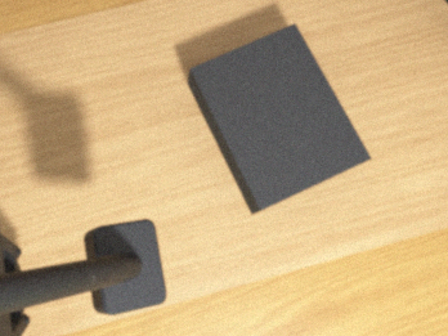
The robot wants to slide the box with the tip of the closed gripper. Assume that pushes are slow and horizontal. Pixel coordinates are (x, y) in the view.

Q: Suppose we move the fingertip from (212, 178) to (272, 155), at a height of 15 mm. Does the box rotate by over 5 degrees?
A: Yes

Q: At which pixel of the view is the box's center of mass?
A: (273, 118)
